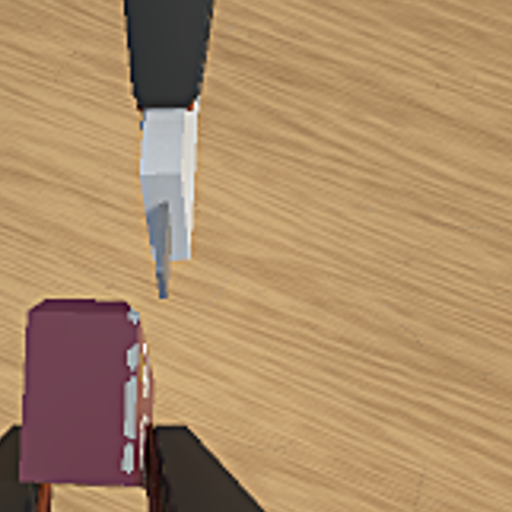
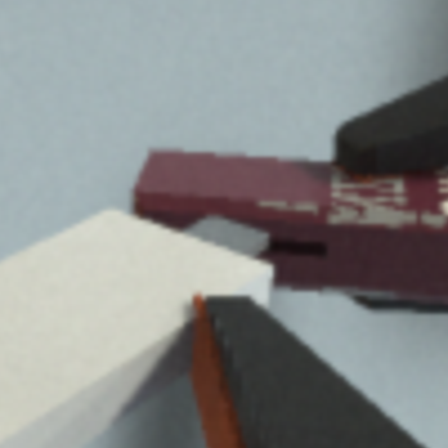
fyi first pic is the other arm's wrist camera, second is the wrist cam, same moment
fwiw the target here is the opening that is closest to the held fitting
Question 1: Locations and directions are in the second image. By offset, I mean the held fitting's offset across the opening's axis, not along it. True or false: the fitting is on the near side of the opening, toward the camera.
True
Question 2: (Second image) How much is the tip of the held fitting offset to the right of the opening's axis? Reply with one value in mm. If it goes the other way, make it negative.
-5.2
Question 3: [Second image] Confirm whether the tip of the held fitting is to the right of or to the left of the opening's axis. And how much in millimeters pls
Left, 5.2 mm
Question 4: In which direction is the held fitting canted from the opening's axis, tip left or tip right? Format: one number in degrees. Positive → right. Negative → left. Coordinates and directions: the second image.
23.9
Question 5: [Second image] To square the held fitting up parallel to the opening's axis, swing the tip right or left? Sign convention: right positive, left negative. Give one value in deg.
-23.9
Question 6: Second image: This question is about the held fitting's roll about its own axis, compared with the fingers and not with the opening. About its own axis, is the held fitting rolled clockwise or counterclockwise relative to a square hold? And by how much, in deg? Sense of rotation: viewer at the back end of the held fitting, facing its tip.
Clockwise, 5.7 deg
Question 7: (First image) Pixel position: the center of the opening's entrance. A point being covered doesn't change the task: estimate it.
(115, 353)
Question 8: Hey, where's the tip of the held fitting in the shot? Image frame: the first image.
(161, 286)
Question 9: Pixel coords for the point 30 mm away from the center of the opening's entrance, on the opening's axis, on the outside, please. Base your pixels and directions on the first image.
(125, 108)
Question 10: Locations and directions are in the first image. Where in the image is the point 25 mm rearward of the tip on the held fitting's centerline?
(171, 135)
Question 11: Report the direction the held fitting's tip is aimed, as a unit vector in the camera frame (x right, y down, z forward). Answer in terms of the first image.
[-0.08, 0.89, -0.45]
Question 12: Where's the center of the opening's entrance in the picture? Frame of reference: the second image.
(292, 247)
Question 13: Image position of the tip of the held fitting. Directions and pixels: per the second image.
(242, 229)
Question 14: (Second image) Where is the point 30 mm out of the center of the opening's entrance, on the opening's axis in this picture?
(275, 378)
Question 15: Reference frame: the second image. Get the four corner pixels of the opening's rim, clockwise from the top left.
(258, 237), (327, 243), (326, 257), (257, 251)
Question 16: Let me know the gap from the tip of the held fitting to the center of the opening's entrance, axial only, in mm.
9.3 mm
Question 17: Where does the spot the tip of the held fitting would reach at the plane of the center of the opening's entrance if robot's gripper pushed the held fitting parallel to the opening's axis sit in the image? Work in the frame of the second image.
(249, 197)
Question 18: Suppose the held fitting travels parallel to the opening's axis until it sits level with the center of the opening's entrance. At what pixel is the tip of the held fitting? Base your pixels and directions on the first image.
(158, 360)
